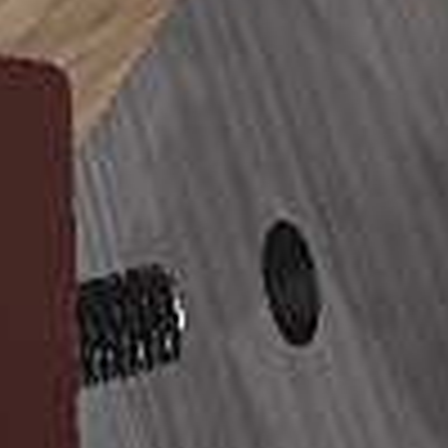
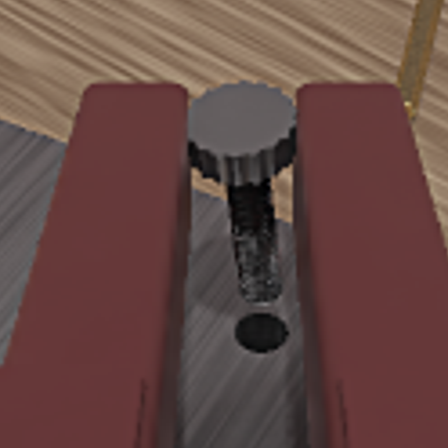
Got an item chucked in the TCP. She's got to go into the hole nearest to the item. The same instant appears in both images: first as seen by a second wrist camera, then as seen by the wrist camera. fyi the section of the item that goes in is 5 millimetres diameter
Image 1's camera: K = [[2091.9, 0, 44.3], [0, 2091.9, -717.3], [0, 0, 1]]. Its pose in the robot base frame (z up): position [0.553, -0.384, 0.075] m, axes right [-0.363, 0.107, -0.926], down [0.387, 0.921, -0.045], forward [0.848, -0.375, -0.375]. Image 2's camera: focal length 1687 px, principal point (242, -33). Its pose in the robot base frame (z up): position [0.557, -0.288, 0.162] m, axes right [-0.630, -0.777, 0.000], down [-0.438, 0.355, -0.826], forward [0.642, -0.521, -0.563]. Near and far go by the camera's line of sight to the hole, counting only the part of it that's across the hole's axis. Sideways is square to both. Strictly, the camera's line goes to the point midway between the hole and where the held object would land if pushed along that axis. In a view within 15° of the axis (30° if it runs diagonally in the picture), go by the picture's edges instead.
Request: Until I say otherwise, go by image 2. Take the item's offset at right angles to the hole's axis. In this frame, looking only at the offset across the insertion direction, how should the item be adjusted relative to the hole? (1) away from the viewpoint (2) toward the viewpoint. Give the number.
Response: 1
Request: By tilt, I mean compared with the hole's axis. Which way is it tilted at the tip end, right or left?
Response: right
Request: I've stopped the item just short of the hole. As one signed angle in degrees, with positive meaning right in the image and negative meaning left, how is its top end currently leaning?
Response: -6°
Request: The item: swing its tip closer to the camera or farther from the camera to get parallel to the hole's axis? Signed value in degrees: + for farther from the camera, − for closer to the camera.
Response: -1
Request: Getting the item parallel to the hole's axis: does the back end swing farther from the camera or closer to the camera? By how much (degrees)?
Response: Farther, 1°
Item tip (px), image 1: (169, 313)
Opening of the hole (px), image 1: (290, 283)
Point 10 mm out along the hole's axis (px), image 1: (117, 309)
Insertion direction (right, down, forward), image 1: [0.93, 0.05, 0.38]
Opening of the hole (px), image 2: (261, 332)
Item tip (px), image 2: (261, 290)
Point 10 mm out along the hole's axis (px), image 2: (261, 268)
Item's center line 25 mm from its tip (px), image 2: (239, 118)
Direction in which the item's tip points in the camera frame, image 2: [0.10, 0.81, 0.57]
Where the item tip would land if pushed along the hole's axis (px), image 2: (261, 337)
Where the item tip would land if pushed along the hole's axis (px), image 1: (297, 293)
